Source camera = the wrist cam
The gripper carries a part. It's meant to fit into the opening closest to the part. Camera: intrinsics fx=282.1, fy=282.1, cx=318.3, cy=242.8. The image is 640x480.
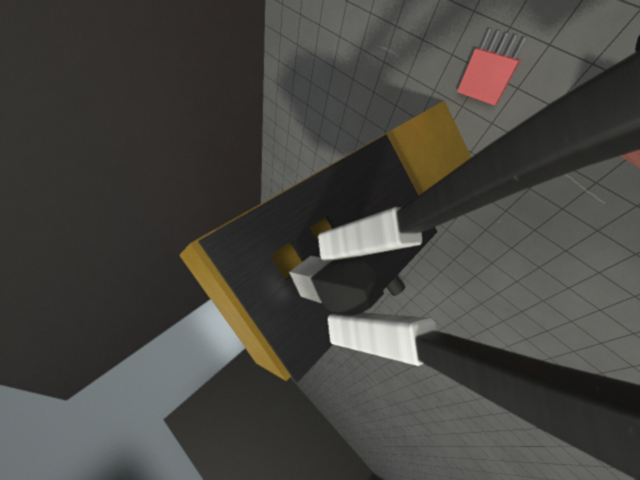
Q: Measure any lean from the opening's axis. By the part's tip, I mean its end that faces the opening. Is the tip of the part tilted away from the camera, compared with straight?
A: No
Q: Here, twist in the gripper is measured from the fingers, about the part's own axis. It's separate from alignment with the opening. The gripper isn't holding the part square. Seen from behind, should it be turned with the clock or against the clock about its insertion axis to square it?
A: It should be turned with the clock.
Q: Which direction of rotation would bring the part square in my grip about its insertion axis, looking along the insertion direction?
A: Clockwise
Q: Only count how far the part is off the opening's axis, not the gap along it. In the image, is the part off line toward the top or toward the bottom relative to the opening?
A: Toward the bottom
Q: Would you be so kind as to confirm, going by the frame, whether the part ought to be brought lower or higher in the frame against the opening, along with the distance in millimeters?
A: Higher, 7.0 mm
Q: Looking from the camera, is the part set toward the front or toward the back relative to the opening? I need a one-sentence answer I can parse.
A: It is set toward the back.
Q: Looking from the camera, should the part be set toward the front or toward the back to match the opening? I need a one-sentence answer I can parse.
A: It should be set toward the front.
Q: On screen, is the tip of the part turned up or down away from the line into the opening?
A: up
